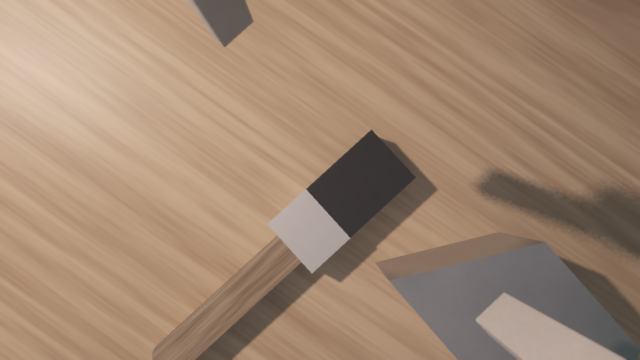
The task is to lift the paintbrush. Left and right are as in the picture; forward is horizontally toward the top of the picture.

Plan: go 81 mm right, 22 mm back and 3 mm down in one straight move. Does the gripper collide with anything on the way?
No
